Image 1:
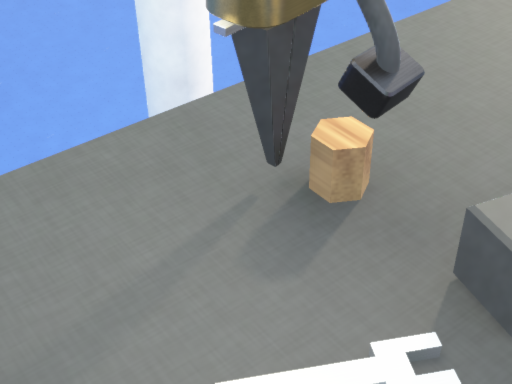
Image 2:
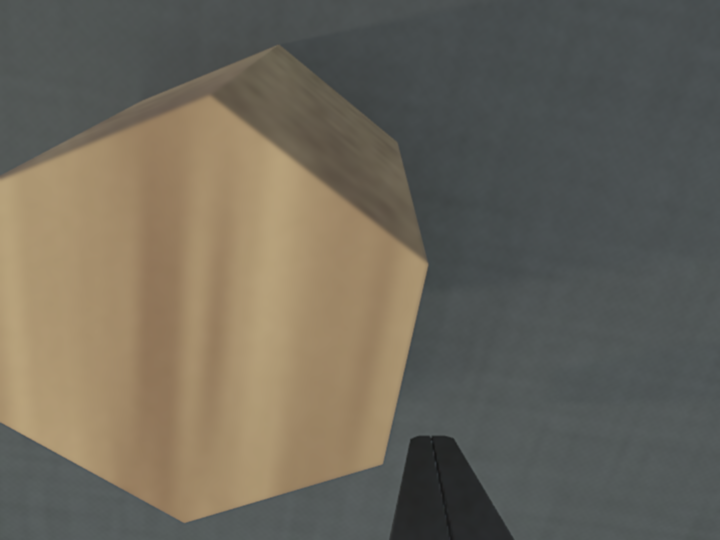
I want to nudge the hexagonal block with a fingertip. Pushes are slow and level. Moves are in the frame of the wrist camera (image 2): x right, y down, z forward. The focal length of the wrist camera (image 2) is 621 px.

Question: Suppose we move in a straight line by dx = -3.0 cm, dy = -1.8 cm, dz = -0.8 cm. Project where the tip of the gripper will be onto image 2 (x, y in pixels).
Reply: [229, 342]

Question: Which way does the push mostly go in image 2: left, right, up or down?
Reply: left

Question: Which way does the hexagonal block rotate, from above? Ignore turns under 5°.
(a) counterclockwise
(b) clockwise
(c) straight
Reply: b

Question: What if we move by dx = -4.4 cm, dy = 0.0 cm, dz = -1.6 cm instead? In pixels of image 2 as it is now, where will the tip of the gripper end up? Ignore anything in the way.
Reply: [113, 484]
